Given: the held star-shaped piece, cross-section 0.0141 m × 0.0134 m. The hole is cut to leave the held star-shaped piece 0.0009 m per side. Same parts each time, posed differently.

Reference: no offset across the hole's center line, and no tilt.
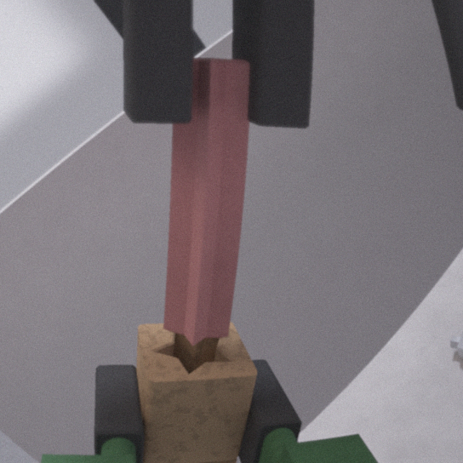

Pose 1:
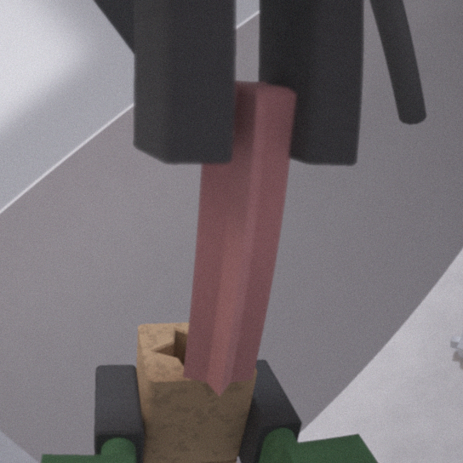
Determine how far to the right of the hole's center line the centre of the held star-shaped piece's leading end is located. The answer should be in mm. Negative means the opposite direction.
5
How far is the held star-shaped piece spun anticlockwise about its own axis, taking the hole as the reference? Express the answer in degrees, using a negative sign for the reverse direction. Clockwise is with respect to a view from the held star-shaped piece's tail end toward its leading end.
8
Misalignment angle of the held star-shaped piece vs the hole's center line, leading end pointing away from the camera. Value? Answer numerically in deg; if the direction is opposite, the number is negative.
4
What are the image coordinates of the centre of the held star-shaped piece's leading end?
[216, 373]
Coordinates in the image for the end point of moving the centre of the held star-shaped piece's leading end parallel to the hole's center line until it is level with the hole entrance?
[216, 378]

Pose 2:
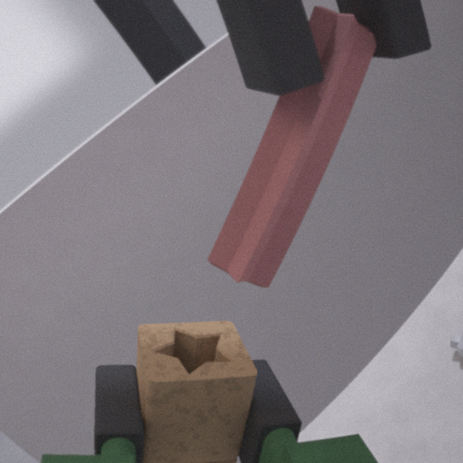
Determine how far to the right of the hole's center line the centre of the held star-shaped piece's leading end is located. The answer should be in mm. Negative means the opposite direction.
7
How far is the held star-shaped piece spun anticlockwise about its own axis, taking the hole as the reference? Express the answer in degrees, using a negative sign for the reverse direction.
0
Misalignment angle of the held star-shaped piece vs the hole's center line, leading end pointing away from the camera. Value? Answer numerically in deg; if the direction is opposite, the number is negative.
-7
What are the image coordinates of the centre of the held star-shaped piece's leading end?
[236, 273]
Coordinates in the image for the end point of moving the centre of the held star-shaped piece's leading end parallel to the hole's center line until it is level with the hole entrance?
[226, 347]

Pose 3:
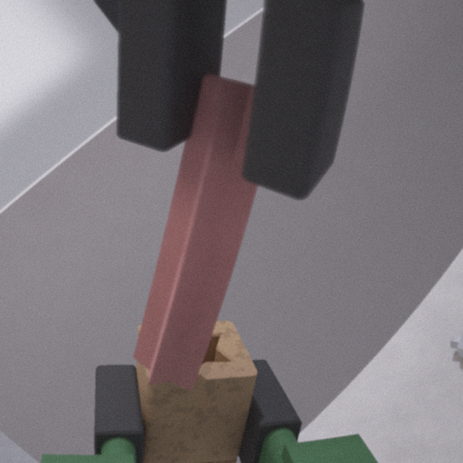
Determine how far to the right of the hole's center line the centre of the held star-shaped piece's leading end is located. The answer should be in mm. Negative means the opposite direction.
-5
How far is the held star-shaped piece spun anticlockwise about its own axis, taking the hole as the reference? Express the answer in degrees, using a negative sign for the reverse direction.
-21
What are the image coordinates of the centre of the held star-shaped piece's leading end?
[166, 371]
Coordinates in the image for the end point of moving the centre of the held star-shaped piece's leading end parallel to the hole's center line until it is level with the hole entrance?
[166, 379]

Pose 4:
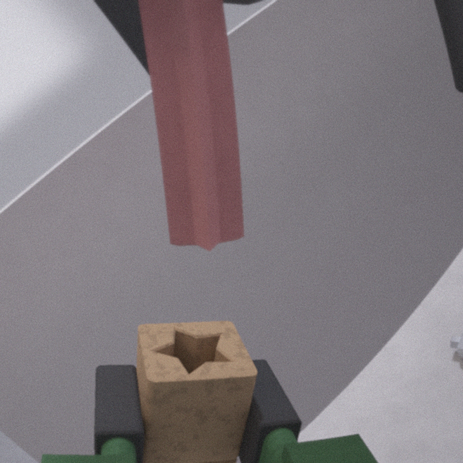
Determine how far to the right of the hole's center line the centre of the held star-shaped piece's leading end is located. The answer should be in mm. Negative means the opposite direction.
0
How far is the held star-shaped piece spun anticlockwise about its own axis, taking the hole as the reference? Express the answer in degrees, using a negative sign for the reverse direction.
10
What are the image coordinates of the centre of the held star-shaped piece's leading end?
[206, 239]
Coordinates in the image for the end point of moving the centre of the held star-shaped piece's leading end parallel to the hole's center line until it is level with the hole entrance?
[194, 357]

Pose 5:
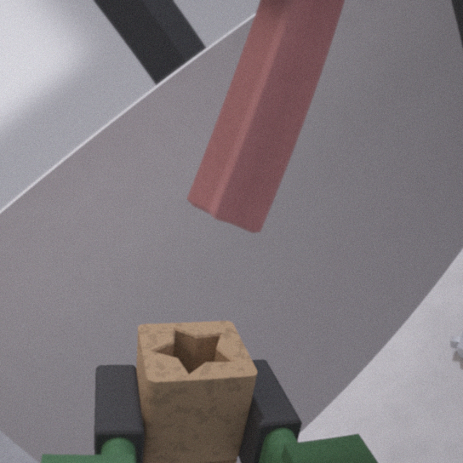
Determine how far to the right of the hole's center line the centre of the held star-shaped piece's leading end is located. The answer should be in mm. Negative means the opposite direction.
3
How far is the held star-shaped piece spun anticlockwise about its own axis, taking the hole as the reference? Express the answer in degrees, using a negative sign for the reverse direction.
-16
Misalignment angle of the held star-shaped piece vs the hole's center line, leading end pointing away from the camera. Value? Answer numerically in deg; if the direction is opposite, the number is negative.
-11
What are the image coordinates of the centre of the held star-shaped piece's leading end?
[224, 218]
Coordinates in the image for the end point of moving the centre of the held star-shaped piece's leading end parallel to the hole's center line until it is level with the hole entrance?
[206, 378]
